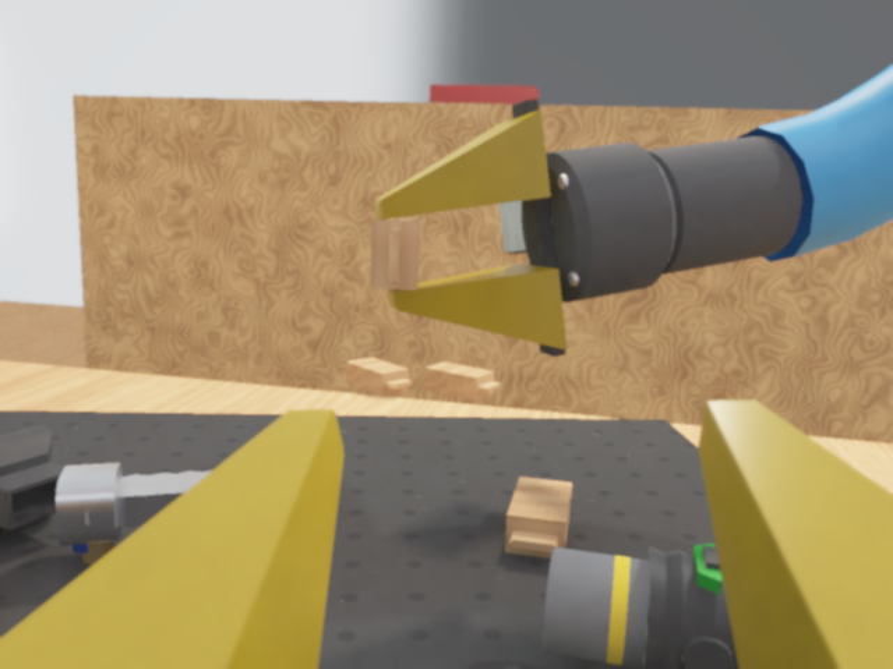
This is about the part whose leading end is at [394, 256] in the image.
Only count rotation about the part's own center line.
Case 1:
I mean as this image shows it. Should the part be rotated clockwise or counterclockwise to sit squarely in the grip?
counterclockwise

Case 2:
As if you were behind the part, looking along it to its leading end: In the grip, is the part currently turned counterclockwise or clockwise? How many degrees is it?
counterclockwise, 10°

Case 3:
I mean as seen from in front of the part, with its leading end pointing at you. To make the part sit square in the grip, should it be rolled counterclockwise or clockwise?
counterclockwise
